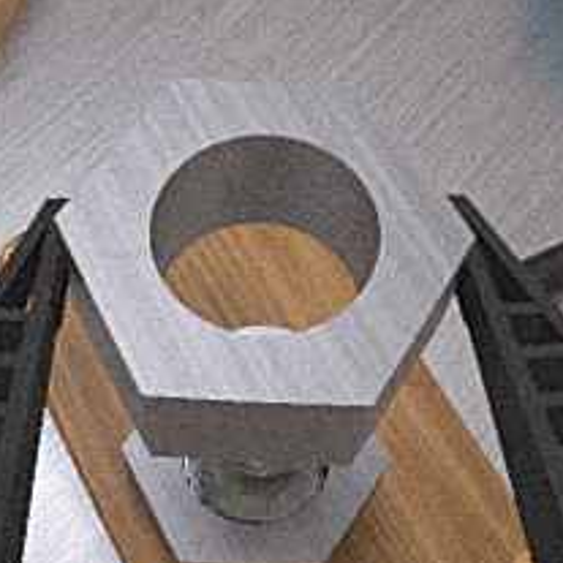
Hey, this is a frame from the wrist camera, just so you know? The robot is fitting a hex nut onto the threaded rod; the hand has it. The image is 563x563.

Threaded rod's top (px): (263, 393)
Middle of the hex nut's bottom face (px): (258, 311)
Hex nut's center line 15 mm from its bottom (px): (263, 254)
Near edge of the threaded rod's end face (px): (256, 463)
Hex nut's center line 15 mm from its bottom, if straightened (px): (263, 254)
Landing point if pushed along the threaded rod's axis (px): (249, 407)
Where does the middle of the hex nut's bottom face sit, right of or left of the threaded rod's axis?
Left
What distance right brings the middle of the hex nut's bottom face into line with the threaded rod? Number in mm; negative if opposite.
1.8
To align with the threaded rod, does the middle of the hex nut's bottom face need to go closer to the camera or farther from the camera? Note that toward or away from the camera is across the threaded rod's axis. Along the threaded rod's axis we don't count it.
Farther
